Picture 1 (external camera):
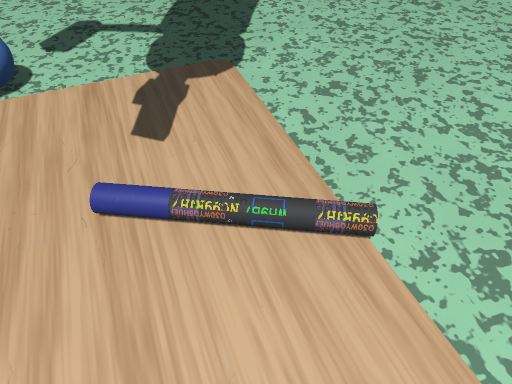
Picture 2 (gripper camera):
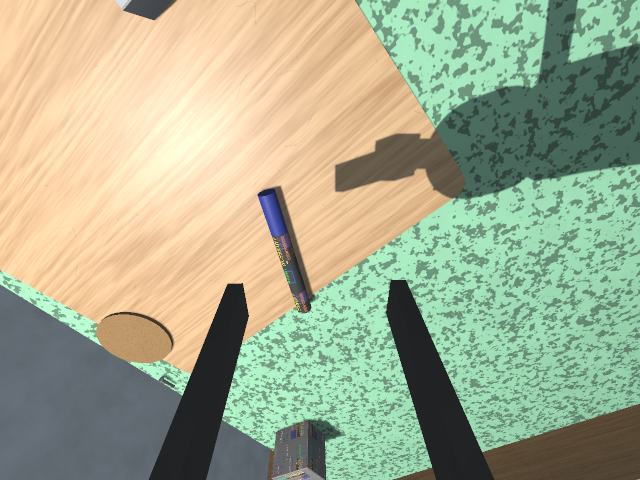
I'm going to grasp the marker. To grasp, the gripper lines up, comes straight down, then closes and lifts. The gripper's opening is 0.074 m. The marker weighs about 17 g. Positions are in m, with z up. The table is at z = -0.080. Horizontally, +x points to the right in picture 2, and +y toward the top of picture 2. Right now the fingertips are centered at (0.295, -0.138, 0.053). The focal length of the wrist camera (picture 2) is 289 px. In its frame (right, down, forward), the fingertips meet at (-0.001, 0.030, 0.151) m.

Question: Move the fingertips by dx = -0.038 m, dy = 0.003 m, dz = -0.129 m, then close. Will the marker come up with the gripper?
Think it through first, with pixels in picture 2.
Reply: Open fingertips: (232, 199) and (314, 197)
Their height above the table: 0.004 m
Way in: clear.
The fingers overlap it by 0.012 m from their tips.
Width at the pads: 0.018 m
Once gripped, the pads press on it head-on.
Weight: about 17 g
Center of mass: (287, 257), 0.062 m horizontally from the middle of where it's gripped
The pads can hold that.
Answer: Yes.

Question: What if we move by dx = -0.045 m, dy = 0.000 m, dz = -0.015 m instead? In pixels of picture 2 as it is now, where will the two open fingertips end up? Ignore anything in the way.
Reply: (171, 282) and (302, 279)

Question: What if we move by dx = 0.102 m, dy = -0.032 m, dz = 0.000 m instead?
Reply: (428, 338) and (553, 336)

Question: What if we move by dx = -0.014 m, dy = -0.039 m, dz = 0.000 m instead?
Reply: (230, 350) and (355, 347)

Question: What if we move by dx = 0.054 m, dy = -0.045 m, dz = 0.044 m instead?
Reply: (355, 434) and (511, 430)

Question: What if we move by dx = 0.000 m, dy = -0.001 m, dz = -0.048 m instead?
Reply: (260, 251) and (371, 249)

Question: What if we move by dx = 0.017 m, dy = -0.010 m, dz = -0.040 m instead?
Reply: (285, 269) and (397, 267)

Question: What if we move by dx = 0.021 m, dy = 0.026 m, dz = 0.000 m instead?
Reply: (284, 258) and (438, 255)

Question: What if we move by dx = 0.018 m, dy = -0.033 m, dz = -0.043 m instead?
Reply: (290, 293) and (394, 291)
